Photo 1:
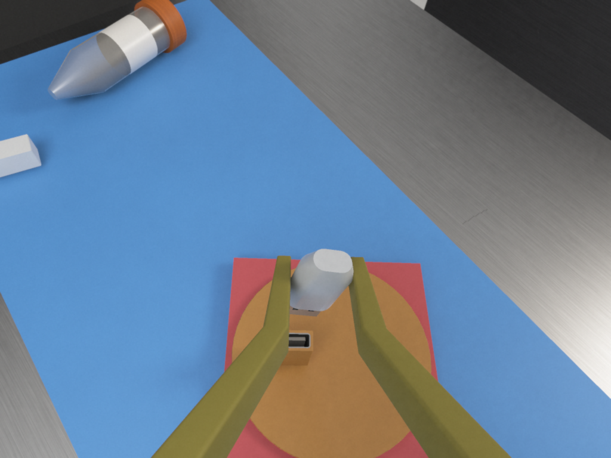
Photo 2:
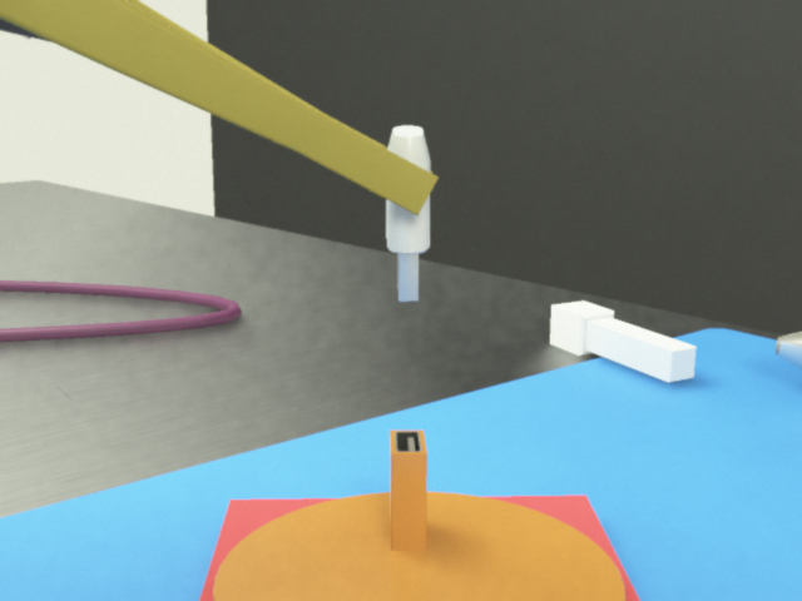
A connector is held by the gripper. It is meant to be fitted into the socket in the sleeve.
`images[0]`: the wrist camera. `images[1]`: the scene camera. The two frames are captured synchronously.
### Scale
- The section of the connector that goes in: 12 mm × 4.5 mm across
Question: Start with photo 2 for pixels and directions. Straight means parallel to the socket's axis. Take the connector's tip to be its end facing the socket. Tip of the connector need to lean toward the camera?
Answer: Yes
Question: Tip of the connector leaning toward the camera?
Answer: No
